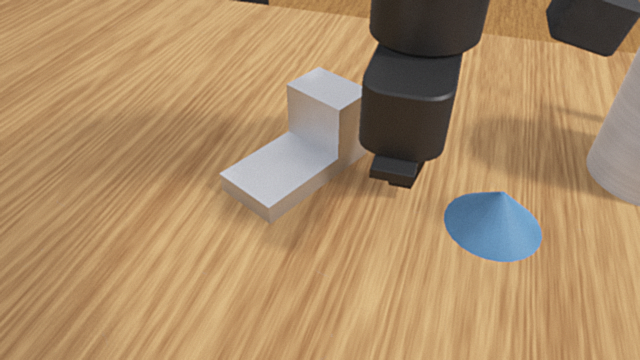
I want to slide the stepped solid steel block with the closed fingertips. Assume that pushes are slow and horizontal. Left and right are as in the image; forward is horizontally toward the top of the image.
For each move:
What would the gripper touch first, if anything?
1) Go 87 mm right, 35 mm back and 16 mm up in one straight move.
The cone
